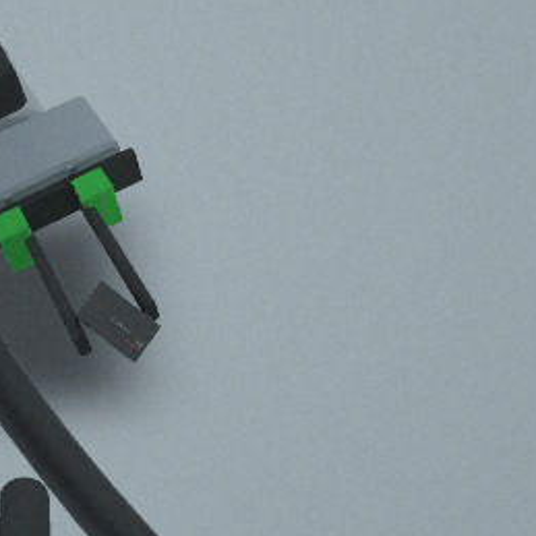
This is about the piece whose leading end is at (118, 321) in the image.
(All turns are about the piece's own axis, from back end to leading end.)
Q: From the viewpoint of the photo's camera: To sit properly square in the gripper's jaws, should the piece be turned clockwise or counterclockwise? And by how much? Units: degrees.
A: 27° clockwise
